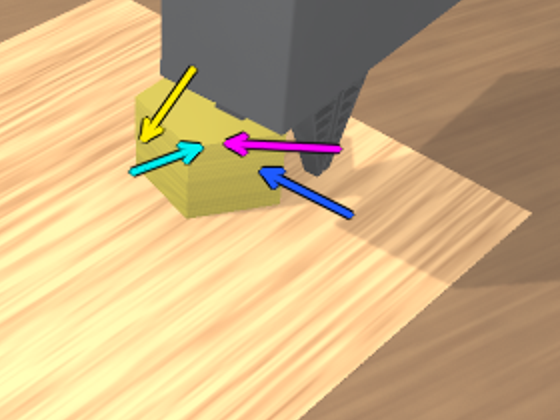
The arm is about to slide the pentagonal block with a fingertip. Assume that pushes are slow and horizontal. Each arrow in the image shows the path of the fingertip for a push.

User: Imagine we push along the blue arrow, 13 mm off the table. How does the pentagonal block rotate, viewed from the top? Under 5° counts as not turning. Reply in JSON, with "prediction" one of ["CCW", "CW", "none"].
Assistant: {"prediction": "none"}

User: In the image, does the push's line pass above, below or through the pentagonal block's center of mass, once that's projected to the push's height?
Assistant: Through it

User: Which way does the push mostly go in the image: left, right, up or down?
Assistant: left
